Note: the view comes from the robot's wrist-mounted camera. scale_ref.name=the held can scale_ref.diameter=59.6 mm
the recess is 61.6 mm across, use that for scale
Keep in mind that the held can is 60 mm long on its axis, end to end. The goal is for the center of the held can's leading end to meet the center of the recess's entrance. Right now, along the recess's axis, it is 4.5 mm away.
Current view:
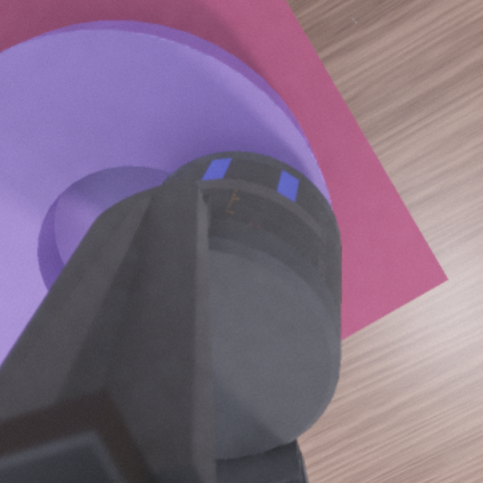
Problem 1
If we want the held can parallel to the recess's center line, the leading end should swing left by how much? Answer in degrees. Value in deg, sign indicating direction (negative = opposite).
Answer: 8
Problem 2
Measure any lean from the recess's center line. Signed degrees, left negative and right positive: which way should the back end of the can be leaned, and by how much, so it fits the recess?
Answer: +8°
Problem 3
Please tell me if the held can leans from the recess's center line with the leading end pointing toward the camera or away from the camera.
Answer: toward
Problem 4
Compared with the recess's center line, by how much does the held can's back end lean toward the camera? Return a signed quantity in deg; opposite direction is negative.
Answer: -3
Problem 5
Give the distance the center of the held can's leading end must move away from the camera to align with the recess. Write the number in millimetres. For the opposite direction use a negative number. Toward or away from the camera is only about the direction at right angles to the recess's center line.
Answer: 12.5
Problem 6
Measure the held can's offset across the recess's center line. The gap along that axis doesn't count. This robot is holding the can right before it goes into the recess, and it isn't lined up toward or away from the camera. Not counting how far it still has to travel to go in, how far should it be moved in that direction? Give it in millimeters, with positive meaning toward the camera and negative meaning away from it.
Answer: -12.5 mm
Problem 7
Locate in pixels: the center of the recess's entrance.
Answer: (139, 263)
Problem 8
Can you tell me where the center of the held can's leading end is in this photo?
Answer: (241, 246)
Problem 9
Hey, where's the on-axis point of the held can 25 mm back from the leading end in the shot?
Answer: (228, 286)
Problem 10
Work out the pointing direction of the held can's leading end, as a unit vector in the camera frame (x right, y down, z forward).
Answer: [0.11, -0.49, 0.87]
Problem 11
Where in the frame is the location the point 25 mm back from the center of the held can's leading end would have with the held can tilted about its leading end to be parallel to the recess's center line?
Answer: (243, 283)
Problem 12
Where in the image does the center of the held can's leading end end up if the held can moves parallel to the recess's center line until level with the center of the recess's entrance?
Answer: (241, 240)
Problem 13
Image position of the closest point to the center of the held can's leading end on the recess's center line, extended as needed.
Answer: (137, 269)
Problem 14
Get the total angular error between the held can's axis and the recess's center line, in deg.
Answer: 9
